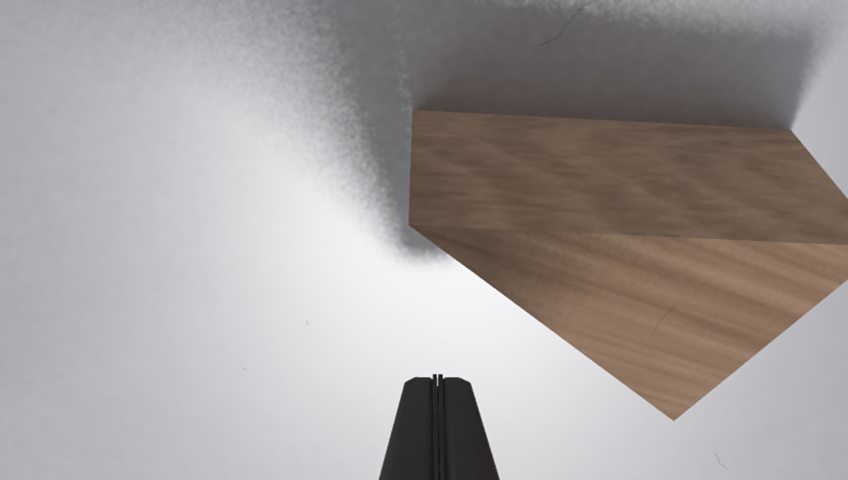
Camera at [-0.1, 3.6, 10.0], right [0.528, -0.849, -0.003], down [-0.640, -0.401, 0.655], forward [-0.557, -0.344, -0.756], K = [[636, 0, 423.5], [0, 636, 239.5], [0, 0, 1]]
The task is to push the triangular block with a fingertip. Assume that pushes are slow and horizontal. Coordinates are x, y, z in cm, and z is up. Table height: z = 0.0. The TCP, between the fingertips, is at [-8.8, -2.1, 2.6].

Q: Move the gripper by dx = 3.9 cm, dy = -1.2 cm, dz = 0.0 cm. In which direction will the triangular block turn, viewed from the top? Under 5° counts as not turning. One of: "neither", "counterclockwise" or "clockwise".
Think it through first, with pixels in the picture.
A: The push goes from [436, 390] to [619, 297].
In the picture, it goes mostly right.
The center of mass is at [635, 243]. Projected to the push's height, it's at [649, 281].
The push's line passes through the center of mass.
Pushing right, through the center of mass, slides it with almost no turn.
Answer: neither

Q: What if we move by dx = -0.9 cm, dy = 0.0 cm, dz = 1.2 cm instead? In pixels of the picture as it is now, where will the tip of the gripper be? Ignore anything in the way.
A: [413, 465]

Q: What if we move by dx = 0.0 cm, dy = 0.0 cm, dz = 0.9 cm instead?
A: [437, 432]

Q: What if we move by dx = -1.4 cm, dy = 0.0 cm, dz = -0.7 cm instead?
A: [400, 397]

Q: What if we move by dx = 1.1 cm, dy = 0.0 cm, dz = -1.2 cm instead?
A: [465, 313]

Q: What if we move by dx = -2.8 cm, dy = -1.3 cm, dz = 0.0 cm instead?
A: [419, 471]

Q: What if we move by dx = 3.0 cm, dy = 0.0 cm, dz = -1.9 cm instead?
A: [519, 229]

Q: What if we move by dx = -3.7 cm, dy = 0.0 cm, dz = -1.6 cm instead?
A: [356, 411]
